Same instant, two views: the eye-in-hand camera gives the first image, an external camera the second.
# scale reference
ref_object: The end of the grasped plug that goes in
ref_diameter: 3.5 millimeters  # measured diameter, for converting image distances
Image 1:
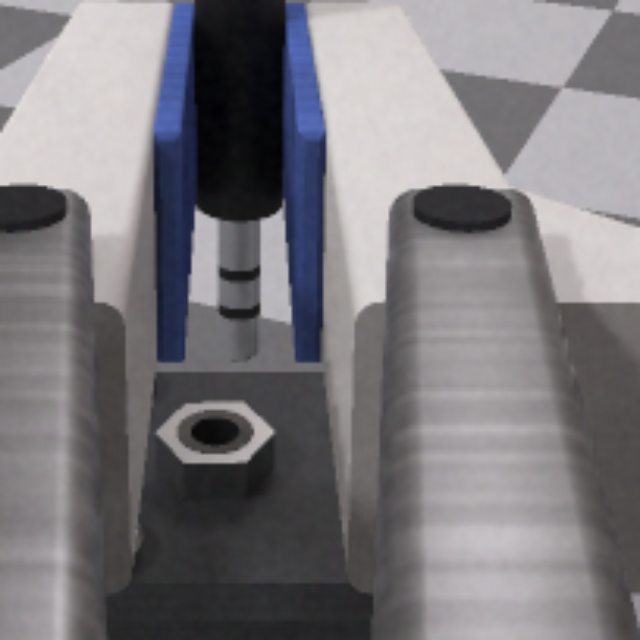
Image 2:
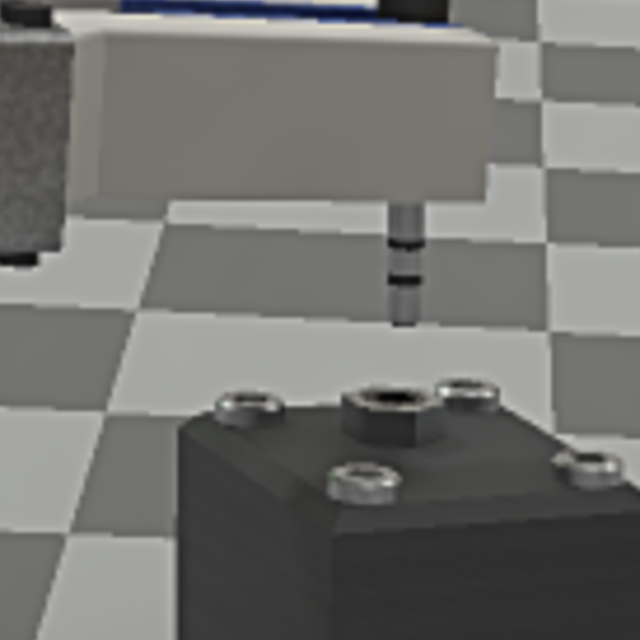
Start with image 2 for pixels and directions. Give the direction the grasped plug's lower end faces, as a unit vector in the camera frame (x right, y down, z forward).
[-0.08, 0.93, 0.37]
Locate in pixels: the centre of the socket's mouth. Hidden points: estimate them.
(394, 398)
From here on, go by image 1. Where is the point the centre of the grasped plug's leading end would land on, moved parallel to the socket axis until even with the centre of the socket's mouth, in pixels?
(239, 432)
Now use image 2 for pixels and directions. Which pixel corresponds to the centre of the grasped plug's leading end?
(403, 325)
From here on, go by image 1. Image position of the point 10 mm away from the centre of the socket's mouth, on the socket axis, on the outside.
(214, 330)
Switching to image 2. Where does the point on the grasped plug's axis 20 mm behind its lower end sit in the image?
(409, 120)
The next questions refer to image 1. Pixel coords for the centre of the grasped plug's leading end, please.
(239, 353)
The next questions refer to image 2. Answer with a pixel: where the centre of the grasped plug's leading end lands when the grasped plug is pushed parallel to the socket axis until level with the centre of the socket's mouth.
(401, 403)
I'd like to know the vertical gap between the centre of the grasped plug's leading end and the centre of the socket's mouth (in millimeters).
7.8
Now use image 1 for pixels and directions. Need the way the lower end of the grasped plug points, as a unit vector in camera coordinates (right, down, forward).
[0.00, 0.93, 0.38]
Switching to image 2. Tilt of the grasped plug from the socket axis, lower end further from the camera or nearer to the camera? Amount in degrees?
0°
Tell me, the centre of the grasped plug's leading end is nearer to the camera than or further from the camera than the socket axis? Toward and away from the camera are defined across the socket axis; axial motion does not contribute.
nearer
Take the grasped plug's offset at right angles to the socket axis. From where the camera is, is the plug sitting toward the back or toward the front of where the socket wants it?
front
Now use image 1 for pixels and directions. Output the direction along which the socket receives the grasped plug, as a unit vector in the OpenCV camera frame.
[0.00, 0.93, 0.38]
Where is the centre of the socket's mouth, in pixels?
(215, 431)
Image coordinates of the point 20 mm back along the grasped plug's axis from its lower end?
(239, 133)
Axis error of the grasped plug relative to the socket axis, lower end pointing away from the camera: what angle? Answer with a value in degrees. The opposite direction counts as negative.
0
